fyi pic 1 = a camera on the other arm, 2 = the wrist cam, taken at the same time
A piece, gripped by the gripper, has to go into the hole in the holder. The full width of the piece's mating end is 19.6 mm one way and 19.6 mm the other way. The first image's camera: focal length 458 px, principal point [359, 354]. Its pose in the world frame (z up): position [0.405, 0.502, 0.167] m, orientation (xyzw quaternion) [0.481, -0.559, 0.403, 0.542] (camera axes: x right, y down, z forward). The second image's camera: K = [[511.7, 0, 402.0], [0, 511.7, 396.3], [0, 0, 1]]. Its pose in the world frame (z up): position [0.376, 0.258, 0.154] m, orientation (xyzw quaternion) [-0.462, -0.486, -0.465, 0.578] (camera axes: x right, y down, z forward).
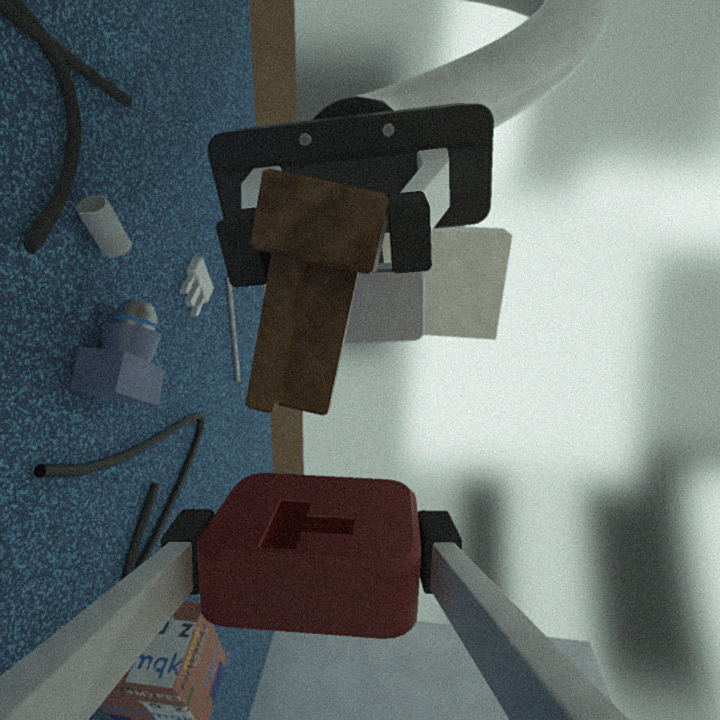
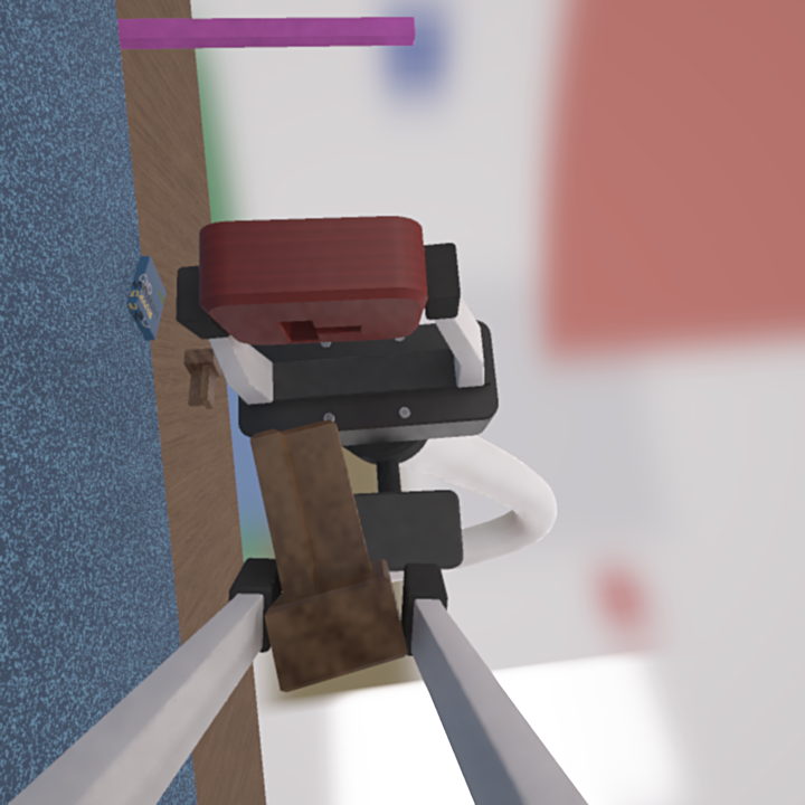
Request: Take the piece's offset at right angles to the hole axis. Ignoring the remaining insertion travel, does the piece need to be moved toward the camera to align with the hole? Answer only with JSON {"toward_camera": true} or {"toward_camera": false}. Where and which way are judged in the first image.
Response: {"toward_camera": true}

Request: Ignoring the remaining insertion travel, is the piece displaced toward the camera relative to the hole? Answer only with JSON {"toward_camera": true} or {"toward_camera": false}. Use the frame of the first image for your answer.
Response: {"toward_camera": false}
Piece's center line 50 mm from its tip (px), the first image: [329, 214]
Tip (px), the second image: [296, 428]
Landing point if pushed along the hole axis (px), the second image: [292, 322]
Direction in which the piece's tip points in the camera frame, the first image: [-0.21, 0.96, 0.19]
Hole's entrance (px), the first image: [311, 523]
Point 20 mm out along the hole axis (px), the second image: [326, 401]
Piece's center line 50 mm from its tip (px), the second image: [343, 631]

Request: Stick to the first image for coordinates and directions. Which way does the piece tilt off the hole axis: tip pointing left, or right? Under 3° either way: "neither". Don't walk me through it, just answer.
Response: Left
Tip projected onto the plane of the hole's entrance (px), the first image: [293, 501]
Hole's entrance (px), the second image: [323, 331]
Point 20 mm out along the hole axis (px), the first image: [311, 450]
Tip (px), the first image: [292, 406]
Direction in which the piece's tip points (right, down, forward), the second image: [-0.25, -0.96, 0.15]

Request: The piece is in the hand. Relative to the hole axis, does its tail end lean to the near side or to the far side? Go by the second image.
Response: Near side

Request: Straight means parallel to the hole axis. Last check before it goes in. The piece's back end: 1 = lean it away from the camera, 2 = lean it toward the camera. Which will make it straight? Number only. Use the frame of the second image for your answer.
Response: 1
